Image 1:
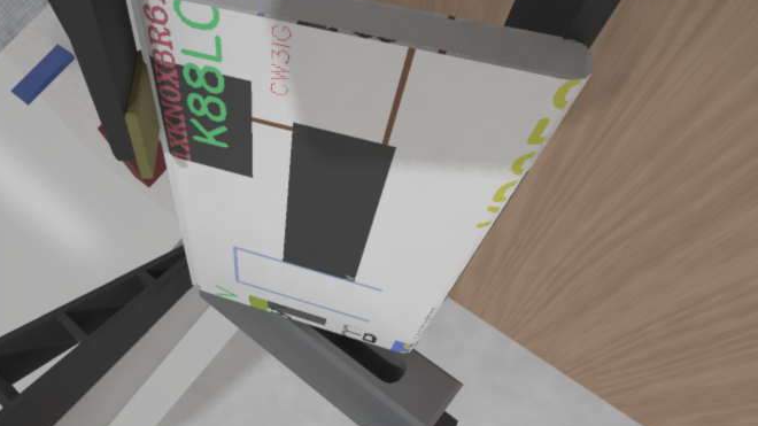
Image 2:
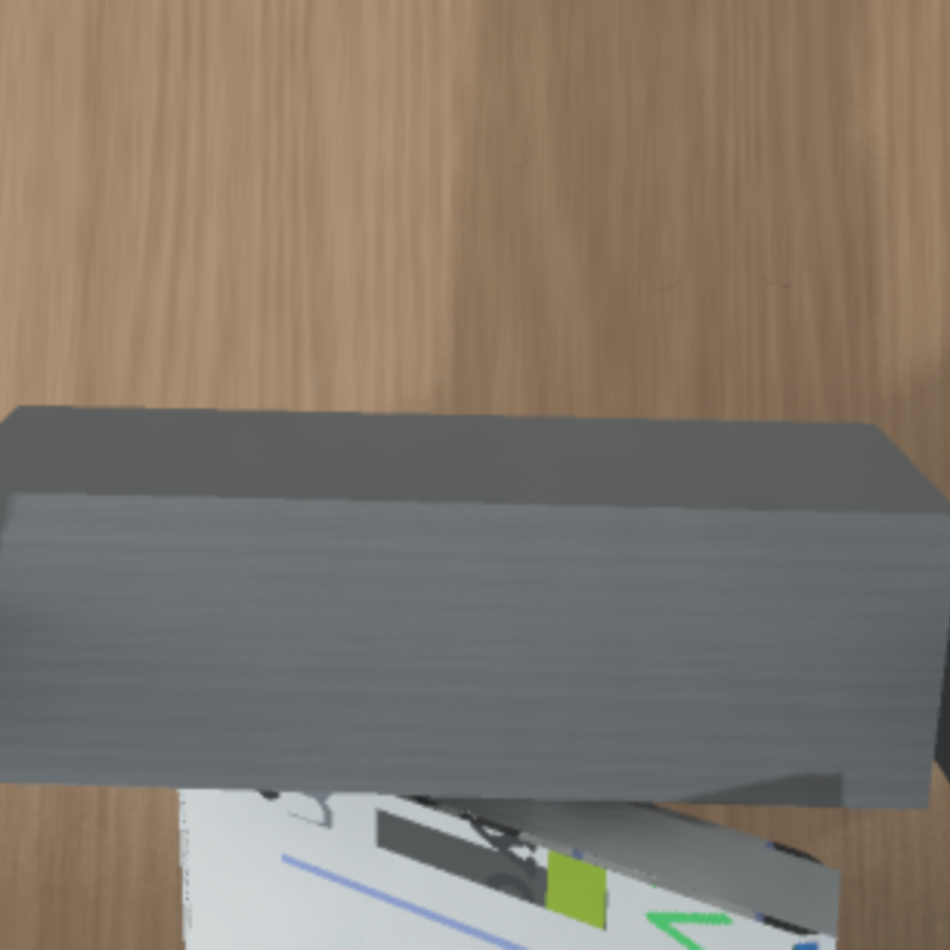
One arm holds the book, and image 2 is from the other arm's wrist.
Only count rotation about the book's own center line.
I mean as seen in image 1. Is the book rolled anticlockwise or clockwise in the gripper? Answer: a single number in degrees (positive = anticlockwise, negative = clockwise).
-20
